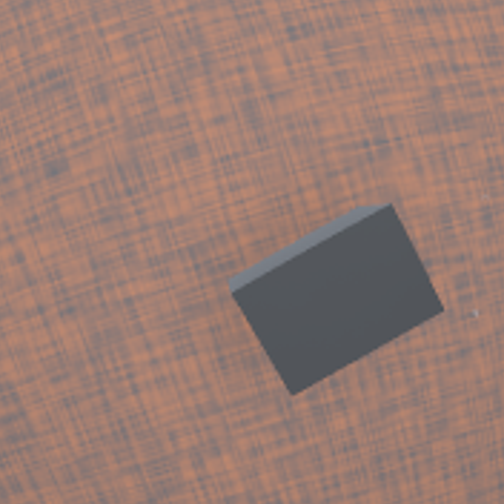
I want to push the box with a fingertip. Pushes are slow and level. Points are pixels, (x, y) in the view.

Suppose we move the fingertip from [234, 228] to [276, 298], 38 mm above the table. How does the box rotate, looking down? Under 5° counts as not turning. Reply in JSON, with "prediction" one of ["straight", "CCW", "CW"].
{"prediction": "CCW"}

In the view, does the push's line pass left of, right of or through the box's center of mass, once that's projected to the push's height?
Left of it

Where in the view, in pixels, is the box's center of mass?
[328, 292]

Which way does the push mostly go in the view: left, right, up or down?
down
